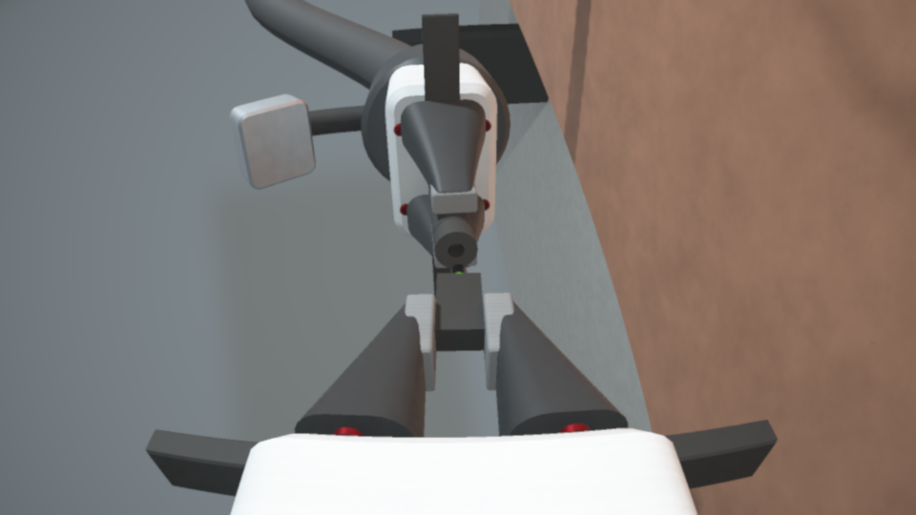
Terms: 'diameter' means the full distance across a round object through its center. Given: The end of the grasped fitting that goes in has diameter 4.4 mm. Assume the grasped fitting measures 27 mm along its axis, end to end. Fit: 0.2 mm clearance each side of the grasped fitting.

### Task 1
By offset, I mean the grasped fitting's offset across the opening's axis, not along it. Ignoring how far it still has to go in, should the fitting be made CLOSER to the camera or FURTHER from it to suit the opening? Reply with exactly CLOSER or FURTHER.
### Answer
CLOSER
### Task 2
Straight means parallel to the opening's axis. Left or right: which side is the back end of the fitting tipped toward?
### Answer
Left
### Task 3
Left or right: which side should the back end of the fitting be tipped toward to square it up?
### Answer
Right
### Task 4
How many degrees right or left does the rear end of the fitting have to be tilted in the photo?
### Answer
5° right.
